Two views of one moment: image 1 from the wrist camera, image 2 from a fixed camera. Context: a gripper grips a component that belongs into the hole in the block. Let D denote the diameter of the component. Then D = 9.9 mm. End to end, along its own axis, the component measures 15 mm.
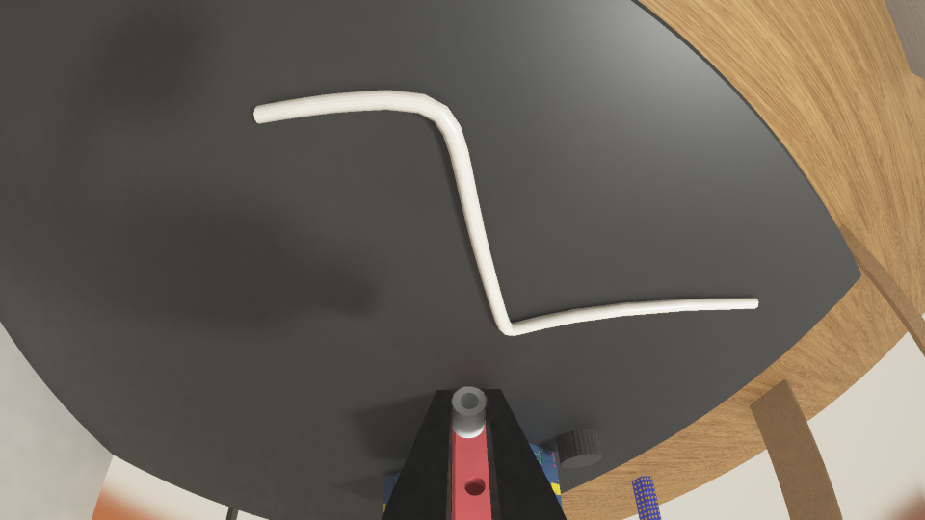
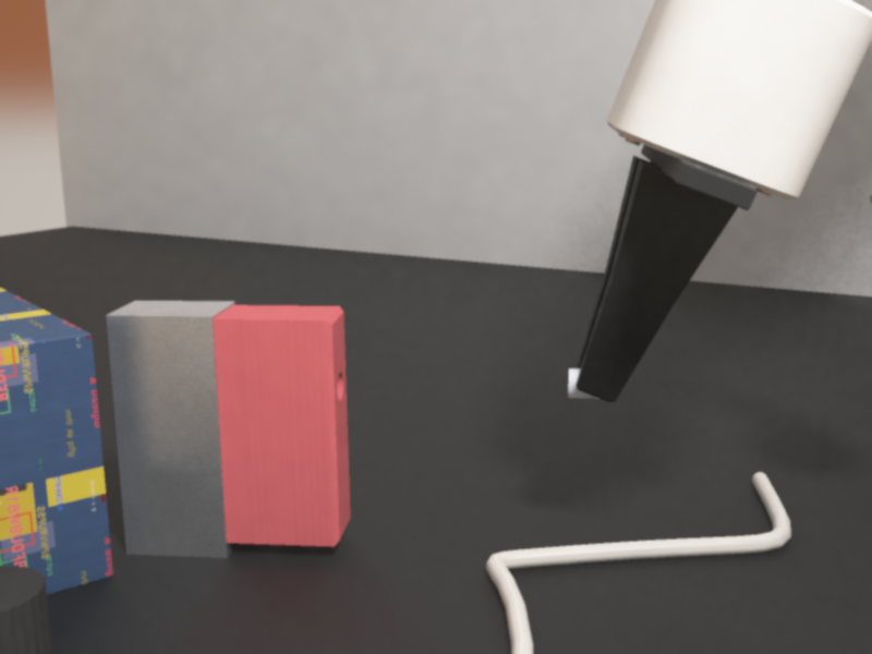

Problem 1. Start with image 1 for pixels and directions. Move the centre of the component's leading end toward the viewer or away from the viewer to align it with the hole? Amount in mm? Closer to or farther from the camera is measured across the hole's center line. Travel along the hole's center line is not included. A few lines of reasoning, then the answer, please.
Image 1: tip at [468, 424], hole at [475, 486]
Image 2: tip at [568, 383], hole at [340, 386]
Let g be the gap along the axis, d the offset away from image 1's camera, and s the offset to the right in image 1
s ≈ -3.8 mm
In image 1 it looks 19.3 mm out along the axis: 0.27 g + 0.96 d + 0.04 s = 19.3
In image 2 it looks 77.3 mm out along the axis: 0.98 g + 0.04 d - 0.2 s = 77.3
Solving: g = 78.2 mm, d = -1.7 mm
Answer: 1.7 mm away
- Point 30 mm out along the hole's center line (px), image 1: [476, 467]
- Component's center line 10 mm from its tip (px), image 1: [468, 409]
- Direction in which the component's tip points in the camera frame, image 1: [0.00, 0.77, 0.63]
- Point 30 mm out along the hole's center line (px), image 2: [426, 388]
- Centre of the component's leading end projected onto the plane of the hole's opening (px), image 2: [342, 379]
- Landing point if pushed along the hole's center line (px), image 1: [467, 489]
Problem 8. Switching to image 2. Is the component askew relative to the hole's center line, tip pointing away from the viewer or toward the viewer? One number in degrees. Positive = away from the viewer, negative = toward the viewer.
+1
